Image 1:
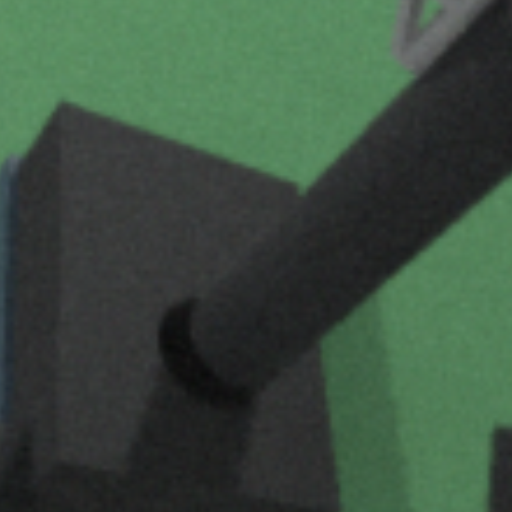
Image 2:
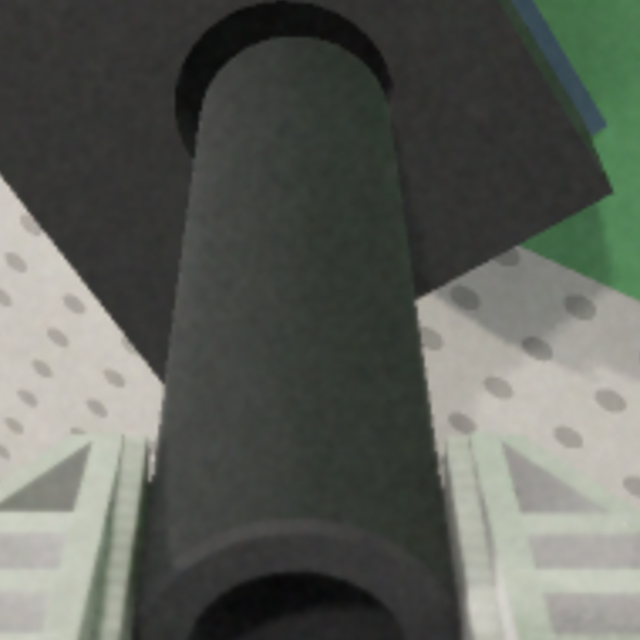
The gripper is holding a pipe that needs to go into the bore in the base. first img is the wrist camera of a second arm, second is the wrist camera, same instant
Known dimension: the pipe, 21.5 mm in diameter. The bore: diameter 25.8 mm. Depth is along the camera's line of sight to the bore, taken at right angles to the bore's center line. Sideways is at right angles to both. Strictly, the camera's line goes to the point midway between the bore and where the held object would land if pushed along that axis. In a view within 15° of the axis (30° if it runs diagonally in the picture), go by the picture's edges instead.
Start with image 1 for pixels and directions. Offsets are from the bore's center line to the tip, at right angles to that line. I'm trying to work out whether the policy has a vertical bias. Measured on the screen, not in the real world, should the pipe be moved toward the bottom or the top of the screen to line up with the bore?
Top
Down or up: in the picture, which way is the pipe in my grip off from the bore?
down
